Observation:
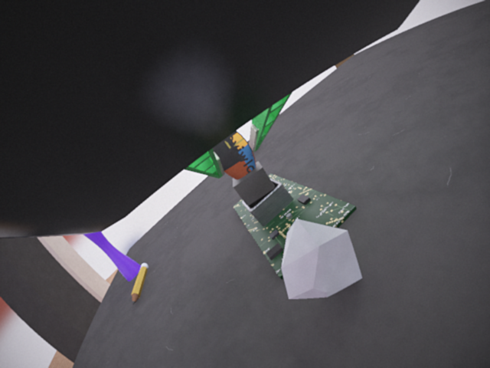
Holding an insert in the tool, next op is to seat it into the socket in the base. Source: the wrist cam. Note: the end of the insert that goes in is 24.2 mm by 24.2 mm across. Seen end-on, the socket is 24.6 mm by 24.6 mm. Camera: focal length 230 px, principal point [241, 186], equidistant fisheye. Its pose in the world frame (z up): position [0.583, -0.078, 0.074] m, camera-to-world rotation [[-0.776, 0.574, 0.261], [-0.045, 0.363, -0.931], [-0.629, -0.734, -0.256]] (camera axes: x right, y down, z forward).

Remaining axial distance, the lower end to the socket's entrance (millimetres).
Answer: 1 mm
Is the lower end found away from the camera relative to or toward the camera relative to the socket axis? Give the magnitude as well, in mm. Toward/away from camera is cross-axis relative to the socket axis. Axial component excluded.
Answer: Can't tell exactly from this view: probably between 9 mm toward and 1 mm away. A closer look or another angle would help.
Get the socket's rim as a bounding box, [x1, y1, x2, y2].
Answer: [244, 180, 278, 208]
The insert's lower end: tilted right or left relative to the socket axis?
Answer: Left
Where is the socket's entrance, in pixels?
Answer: [260, 193]
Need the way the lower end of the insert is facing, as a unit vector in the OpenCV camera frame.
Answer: [0.56, 0.79, 0.26]
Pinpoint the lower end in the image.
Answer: [259, 192]
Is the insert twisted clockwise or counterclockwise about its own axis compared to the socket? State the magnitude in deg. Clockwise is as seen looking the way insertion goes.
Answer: Clockwise, 10.6°
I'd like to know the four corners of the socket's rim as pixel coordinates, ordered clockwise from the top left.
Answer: [244, 200], [267, 180], [278, 185], [251, 208]
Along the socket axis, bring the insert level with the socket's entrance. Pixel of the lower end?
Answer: [260, 193]
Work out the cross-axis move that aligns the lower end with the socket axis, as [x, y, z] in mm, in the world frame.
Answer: [0.1, 0.0, 0.0]
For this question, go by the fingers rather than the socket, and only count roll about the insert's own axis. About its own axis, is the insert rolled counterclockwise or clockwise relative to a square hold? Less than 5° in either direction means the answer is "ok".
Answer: Clockwise
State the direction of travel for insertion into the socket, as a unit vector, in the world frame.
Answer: [0.00, 0.00, -1.00]
